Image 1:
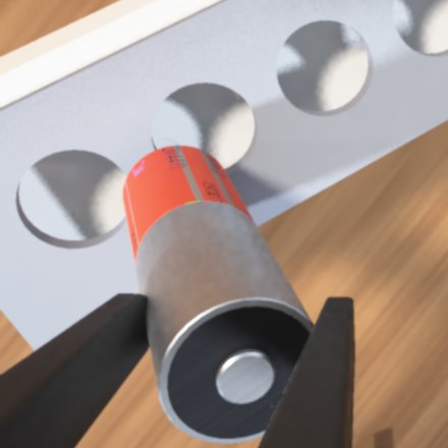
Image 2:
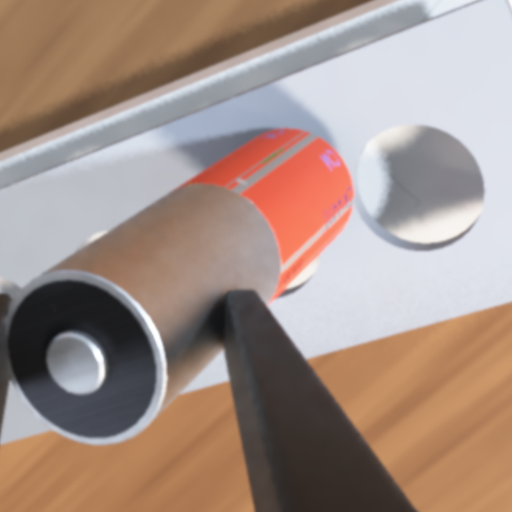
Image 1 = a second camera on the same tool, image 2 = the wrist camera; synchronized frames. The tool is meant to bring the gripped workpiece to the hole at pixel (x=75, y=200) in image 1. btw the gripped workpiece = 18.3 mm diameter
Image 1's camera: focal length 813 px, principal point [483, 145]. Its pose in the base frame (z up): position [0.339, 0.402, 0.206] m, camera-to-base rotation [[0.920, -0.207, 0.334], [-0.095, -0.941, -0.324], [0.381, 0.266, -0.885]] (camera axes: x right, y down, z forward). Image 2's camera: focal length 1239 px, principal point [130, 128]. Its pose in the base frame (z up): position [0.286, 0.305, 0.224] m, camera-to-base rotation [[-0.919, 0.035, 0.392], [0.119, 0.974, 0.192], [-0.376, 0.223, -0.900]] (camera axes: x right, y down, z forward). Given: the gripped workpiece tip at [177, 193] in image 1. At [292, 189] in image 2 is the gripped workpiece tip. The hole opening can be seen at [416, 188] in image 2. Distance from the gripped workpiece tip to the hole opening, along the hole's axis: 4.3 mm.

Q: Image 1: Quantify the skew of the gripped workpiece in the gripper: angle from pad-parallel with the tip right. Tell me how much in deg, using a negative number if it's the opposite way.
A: -27
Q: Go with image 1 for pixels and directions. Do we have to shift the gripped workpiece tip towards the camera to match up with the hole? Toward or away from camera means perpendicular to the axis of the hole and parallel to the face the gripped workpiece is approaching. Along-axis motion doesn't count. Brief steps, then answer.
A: Image 1: tip at [177, 193], hole at [75, 200]
Image 2: tip at [292, 189], hole at [416, 188]
Let g be the gap along the axis, d the offset away from image 1's camera, and s the offset to the right in image 1
s ≈ 16.7 mm
In image 1 it looks -3.5 mm out along the axis: 0.33 g + 0.93 d - 0.15 s = -3.5
In image 2 it looks 9.4 mm out along the axis: 0.31 g - 0.89 d + 0.34 s = 9.4
Solving: g = 4.4 mm, d = -2.6 mm
Answer: no
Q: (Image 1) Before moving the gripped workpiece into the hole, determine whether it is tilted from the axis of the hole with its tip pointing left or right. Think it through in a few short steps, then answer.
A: Tip at [177, 193]
50 mm back along its center line: [222, 314]
If it were straight, that would be at [196, 318]
The difference has a component of 26.6 px right
At about 8.23 px/mm, that's 26.6 / 8.23 = 3.2 mm
Its rear end leans asin(3.2 / 50) = 4° that way, so its tip points left
Answer: left
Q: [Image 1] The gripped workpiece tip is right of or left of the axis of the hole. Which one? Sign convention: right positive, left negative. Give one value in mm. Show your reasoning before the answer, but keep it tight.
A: Tip at [177, 193], hole at [75, 200]
Gap along the axis ≈ 4.3 mm
Pushed straight in, it lands at [176, 185]
Its miss has a component of 100.1 px right
Scale that way ≈ 5.98 px/mm
Offset = 100.1 / 5.98 = 16.7 mm
Answer: 16.7
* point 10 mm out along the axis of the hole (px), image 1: [72, 219]
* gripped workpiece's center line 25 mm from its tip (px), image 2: [228, 240]
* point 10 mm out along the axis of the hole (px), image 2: [404, 208]
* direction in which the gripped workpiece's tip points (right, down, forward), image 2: [0.43, -0.21, 0.87]
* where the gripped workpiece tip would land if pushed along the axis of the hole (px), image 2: [300, 181]
